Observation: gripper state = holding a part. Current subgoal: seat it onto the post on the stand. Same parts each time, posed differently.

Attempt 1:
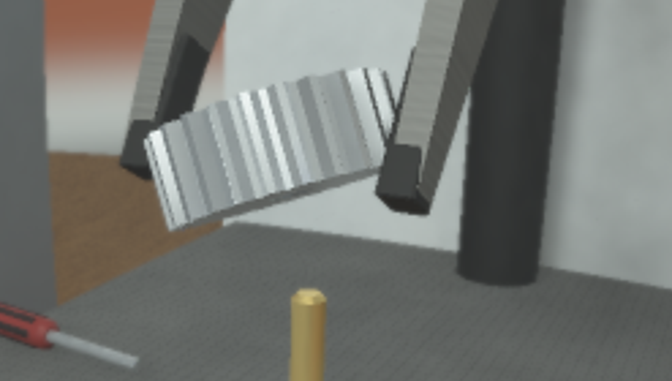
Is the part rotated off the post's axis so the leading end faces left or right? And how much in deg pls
Right, 17°

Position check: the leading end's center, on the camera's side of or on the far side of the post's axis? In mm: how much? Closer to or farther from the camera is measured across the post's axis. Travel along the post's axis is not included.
Camera's side, 0.2 mm

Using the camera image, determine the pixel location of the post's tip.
(309, 292)

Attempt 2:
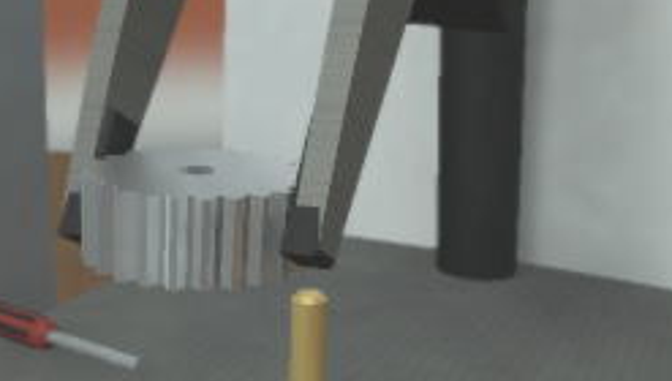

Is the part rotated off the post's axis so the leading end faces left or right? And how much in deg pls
Left, 3°

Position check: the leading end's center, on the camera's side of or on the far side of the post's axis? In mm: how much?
Far side, 19.4 mm

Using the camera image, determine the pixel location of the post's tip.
(309, 292)

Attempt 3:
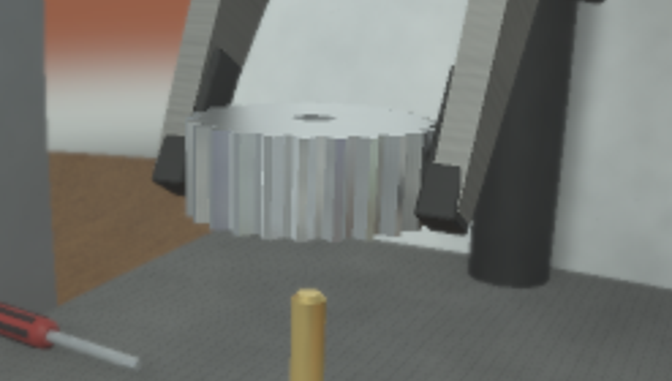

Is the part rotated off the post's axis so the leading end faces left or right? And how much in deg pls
0°

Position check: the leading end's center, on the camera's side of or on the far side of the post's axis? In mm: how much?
0.0 mm

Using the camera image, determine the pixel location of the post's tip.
(309, 292)

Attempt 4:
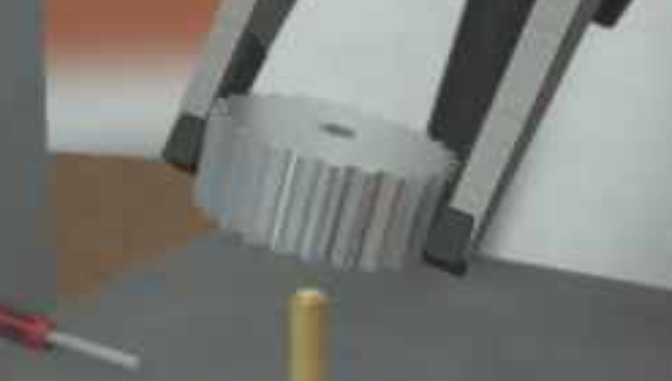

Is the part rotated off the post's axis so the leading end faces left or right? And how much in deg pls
Left, 12°

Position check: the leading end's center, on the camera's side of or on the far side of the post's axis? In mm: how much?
Far side, 1.8 mm

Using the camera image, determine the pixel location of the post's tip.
(309, 292)

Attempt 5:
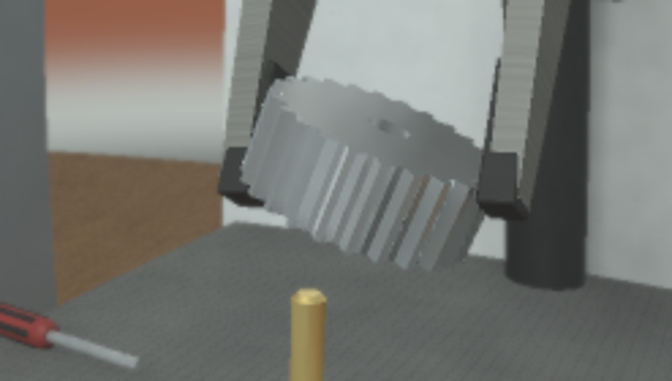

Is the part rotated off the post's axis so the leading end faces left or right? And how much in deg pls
Left, 18°

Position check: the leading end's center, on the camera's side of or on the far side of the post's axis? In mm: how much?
Far side, 7.3 mm

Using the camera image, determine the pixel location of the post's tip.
(309, 292)

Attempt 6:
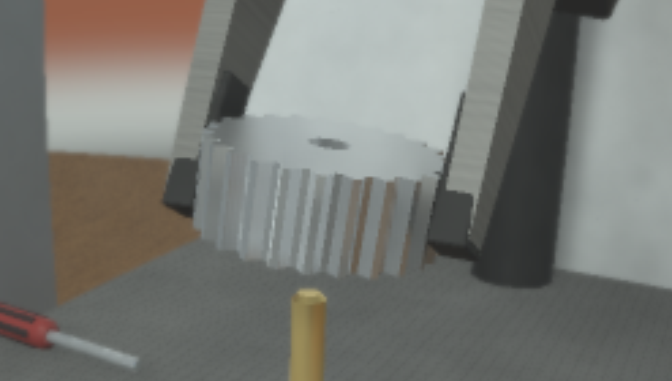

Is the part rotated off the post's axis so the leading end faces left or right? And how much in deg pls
Left, 6°

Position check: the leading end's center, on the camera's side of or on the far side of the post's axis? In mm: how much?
Far side, 0.3 mm

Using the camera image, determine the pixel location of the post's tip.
(309, 292)

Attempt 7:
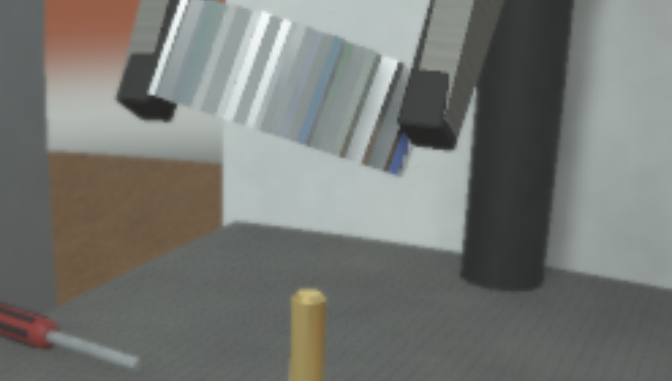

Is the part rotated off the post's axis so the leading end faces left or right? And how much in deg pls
Left, 18°

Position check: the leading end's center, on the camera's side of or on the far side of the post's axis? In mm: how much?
Camera's side, 10.7 mm

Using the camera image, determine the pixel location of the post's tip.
(309, 292)

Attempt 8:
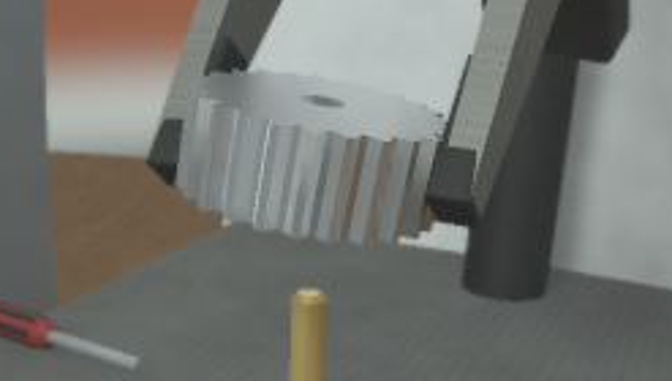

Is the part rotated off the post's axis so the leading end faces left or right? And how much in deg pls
Left, 8°

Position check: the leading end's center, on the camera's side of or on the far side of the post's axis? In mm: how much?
Camera's side, 9.9 mm

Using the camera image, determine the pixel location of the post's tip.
(309, 292)
